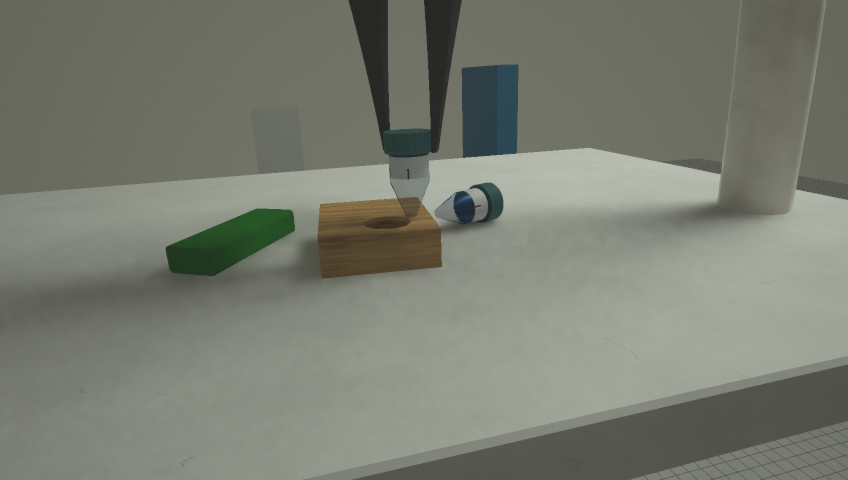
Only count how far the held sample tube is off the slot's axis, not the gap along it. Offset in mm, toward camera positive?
-11.1 mm
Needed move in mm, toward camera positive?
11.1 mm
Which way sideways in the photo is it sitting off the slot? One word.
right
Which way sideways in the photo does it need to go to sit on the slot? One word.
left
